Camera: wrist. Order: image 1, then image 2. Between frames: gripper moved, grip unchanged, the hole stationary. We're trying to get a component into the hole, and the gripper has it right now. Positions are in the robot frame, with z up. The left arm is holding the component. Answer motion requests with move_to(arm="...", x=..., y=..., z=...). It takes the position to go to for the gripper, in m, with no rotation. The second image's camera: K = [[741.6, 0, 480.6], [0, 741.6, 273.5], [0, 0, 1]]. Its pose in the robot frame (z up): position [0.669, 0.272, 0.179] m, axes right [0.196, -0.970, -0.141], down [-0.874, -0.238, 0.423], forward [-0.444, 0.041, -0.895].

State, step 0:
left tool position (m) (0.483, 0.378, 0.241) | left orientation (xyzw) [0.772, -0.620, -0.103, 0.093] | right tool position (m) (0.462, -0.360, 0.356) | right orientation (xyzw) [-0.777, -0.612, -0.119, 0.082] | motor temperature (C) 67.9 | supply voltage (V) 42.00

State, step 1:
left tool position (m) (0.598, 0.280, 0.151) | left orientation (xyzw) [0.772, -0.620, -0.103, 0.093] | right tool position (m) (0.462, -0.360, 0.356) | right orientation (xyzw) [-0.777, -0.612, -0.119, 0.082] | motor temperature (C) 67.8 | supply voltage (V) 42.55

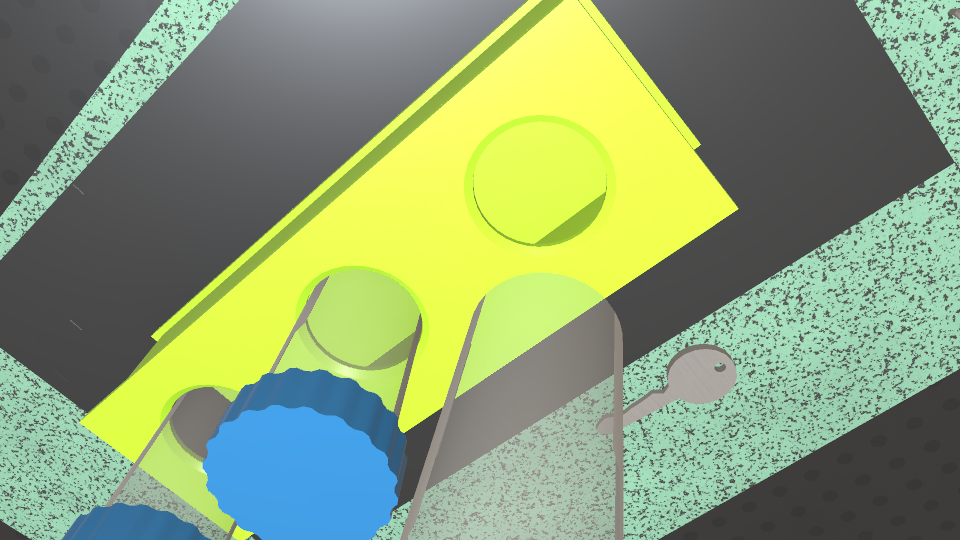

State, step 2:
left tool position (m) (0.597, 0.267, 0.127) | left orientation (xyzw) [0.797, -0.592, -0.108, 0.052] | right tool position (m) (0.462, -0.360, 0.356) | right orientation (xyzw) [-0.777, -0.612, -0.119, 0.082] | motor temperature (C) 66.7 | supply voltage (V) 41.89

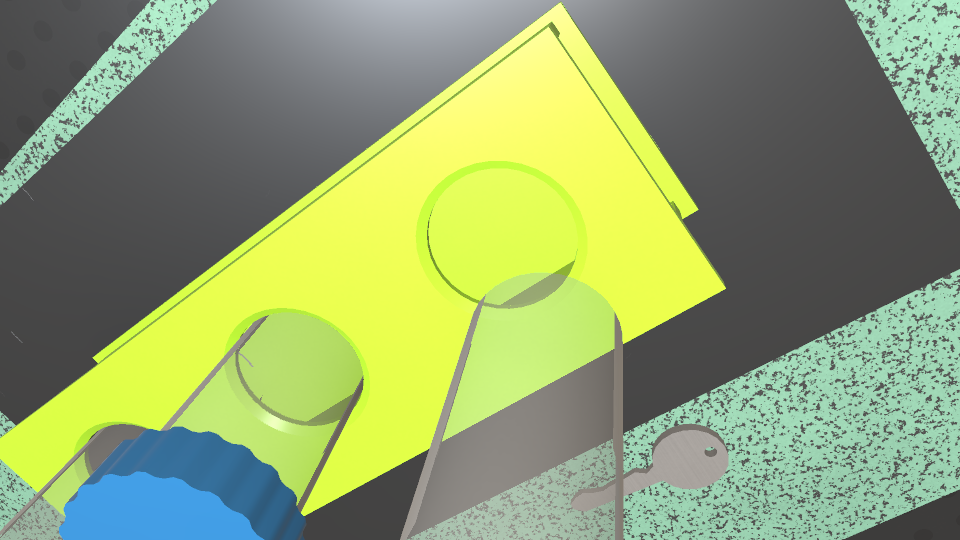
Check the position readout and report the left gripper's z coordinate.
0.127
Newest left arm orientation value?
[0.797, -0.592, -0.108, 0.052]
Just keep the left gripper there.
move_to(arm="left", x=0.597, y=0.267, z=0.127)
